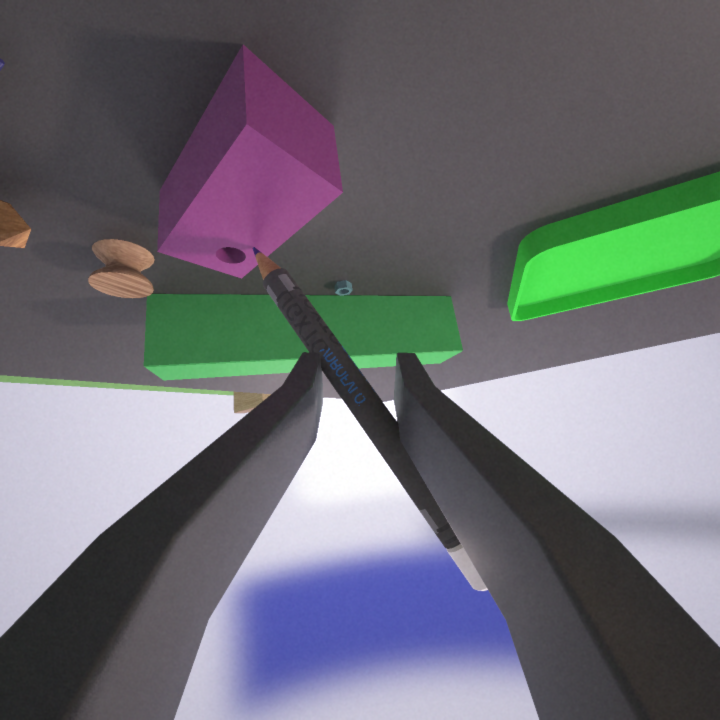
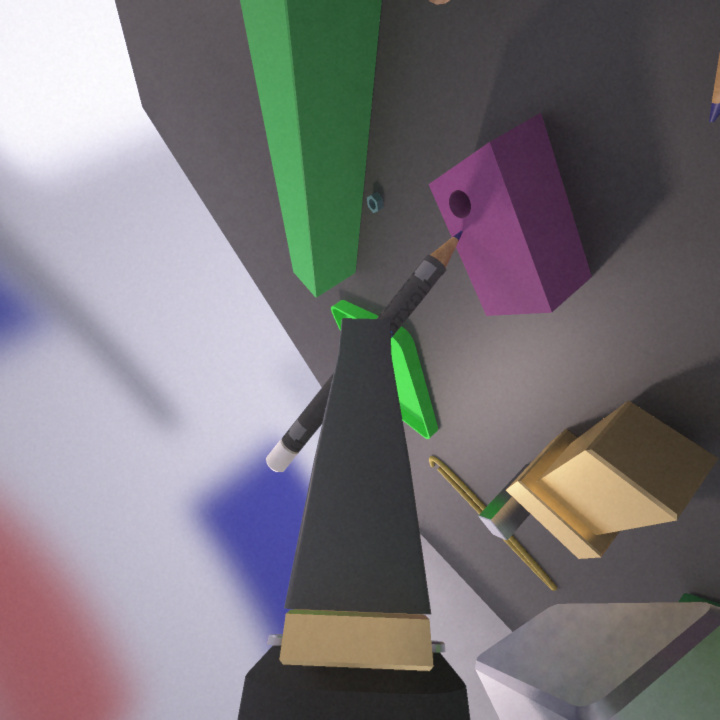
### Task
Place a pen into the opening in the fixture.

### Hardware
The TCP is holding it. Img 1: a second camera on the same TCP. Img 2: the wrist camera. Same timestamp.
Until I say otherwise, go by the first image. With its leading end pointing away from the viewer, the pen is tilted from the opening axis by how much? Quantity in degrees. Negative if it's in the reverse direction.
11
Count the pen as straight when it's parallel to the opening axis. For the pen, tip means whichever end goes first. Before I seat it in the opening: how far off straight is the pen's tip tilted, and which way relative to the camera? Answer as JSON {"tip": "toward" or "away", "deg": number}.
{"tip": "away", "deg": 11}
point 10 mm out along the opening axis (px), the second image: (440, 216)
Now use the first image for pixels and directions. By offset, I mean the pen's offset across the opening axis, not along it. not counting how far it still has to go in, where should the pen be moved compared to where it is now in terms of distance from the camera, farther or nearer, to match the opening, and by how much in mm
farther, 6.3 mm
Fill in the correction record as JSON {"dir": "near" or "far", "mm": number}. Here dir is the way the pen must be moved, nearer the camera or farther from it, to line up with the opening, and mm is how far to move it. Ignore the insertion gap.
{"dir": "far", "mm": 6.3}
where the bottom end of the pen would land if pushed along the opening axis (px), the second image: (462, 230)
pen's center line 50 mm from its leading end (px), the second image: (381, 331)
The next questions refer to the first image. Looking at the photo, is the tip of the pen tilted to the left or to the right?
To the left.
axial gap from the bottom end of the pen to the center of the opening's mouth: 0.4 mm
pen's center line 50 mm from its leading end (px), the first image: (331, 357)
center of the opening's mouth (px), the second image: (459, 204)
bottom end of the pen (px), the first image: (253, 248)
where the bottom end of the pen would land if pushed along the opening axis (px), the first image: (253, 247)
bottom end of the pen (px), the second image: (461, 231)
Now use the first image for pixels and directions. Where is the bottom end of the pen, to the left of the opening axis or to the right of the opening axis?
right
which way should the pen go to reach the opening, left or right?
left
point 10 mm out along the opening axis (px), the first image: (231, 280)
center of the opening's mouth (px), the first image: (231, 255)
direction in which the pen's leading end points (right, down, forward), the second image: [0.62, -0.77, -0.13]
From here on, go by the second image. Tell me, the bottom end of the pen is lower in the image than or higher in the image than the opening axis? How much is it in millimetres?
lower, 8.8 mm
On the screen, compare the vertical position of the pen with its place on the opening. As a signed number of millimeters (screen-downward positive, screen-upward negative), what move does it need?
-8.8 mm
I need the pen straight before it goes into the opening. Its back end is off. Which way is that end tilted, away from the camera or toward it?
Away from the camera.
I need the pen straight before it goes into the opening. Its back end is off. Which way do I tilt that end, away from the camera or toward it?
Toward the camera.
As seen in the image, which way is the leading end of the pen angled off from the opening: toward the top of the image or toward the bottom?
top
